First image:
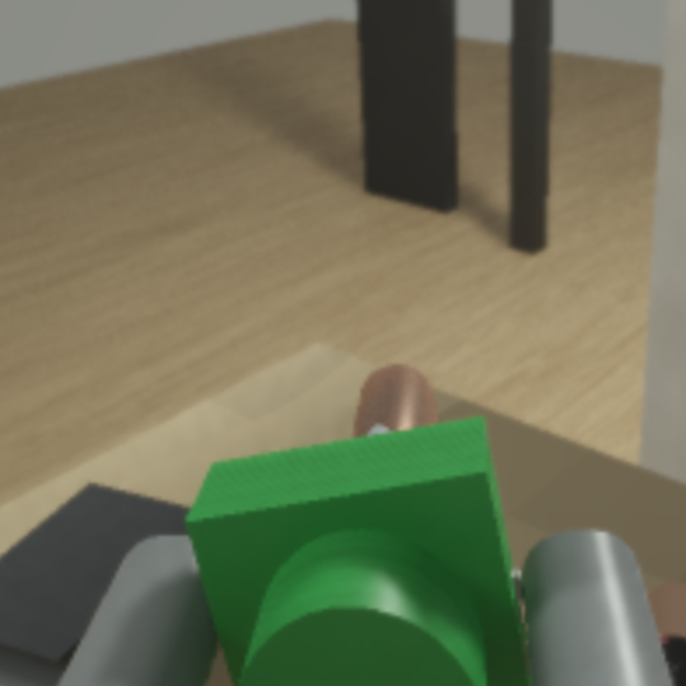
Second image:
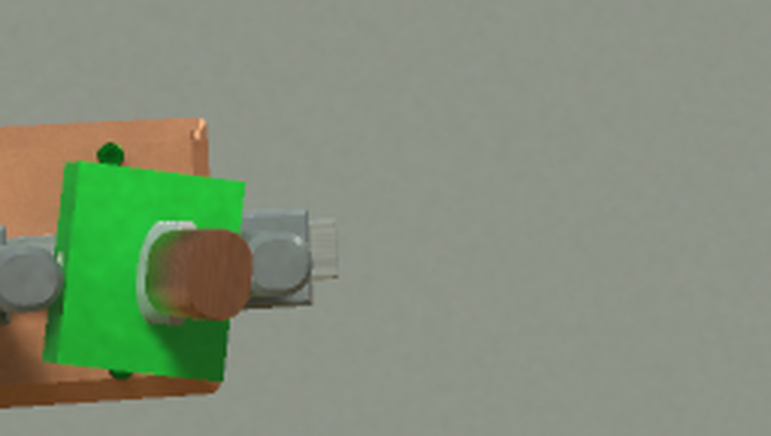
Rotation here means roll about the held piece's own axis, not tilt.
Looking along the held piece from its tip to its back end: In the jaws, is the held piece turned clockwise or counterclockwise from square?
Clockwise

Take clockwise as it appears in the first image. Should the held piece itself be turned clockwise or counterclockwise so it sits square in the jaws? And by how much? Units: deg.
Clockwise, 9.9°
